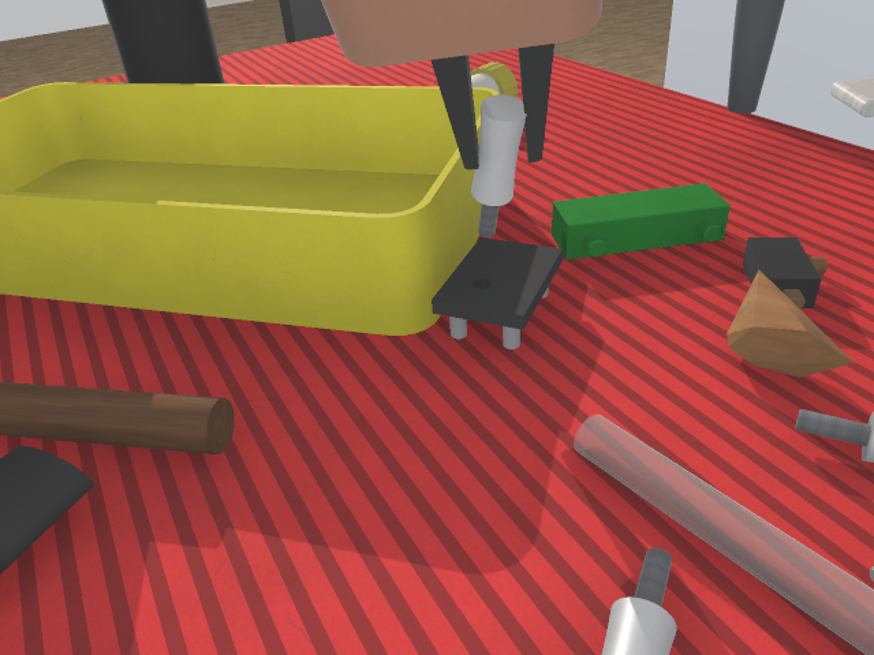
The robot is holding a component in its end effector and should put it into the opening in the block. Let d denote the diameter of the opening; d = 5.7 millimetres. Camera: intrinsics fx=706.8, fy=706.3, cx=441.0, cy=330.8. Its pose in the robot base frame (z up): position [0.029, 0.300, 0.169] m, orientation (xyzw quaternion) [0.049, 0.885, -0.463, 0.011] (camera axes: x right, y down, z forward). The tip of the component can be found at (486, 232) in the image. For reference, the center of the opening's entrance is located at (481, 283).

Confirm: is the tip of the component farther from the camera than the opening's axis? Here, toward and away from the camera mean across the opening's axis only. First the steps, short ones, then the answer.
Tip at (486, 232), opening at (481, 283)
Gap along the axis ≈ 14.2 mm
Pushed straight in, it lands at (488, 274)
Its miss has a component of 9.5 px farther from the camera
Scale that way ≈ 1.72 px/mm
Offset = 9.5 / 1.72 = 5.5 mm
Answer: Yes

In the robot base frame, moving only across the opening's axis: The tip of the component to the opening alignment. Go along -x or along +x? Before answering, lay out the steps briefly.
Move right ≈ -1.9 mm, along [-0.99, 0.11, 0.00]
Move farther from the camera ≈ -5.6 mm, along [-0.11, -0.99, 0.00]
x: -1.9 × -0.99 + -5.6 × -0.11 = 2.5 mm
Answer: +x

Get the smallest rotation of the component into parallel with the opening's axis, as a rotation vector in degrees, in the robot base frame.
[16, 6, 0]

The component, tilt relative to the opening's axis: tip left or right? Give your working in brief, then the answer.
Tip at (486, 232)
30 mm back along its center line: (499, 145)
If it were straight, that would be at (483, 130)
The difference has a component of 14.9 px right
At about 3.83 px/mm, that's 14.9 / 3.83 = 3.9 mm
Its top leans asin(3.9 / 30) = 7° that way, so its tip points left
Answer: Left

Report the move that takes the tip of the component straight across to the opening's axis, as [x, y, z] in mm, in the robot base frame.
[2.5, 5.3, 0.0]

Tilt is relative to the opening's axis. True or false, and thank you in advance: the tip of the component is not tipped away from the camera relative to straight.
False

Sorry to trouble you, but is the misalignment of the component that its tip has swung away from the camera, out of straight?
Yes

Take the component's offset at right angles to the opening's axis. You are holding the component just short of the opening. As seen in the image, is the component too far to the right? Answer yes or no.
Yes
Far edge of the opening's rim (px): (481, 279)
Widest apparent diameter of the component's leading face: 17 px
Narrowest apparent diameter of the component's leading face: 11 px
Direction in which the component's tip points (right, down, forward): [-0.06, 0.64, 0.77]
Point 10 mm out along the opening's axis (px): (480, 254)
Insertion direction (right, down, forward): [0.07, 0.82, 0.57]
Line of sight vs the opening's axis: 59 deg
